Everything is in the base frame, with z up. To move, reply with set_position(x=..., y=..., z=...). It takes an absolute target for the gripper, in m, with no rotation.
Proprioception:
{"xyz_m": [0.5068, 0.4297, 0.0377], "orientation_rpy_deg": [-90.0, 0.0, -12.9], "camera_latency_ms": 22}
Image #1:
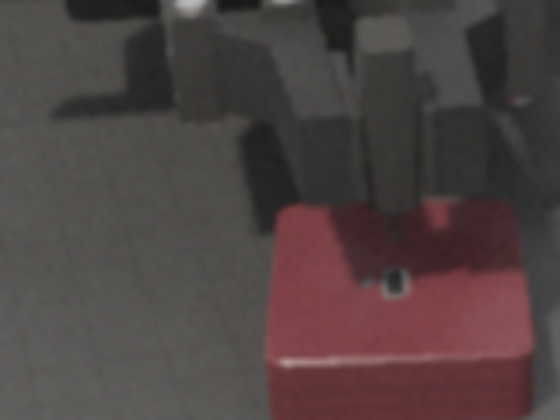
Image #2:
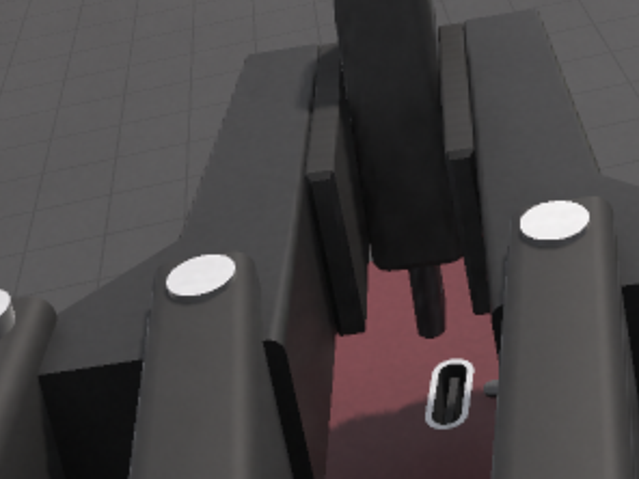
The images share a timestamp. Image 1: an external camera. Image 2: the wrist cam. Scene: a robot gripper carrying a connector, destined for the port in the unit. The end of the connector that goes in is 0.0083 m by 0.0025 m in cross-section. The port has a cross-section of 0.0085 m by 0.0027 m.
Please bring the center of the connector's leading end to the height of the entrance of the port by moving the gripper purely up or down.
set_position(x=0.5068, y=0.4297, z=0.0288)

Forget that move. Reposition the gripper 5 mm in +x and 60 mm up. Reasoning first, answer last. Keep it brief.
Now at [0.5068, 0.4297, 0.0377]
Move by [0.0050, 0.0000, 0.0600]
x: 0.5068 + 0.0050 = 0.5118
y: 0.4297 + 0.0000 = 0.4297
z: 0.0377 + 0.0600 = 0.0977
=> set_position(x=0.5118, y=0.4297, z=0.0977)
